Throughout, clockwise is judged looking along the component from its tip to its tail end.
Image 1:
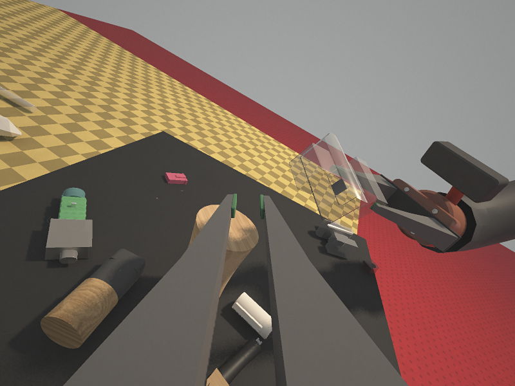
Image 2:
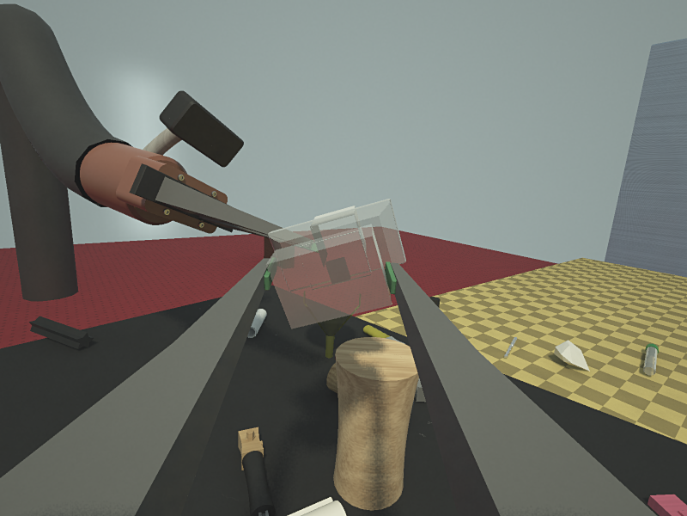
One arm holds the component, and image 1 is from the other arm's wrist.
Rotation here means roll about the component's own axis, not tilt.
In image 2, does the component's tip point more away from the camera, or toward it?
away
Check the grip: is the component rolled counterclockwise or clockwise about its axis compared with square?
clockwise
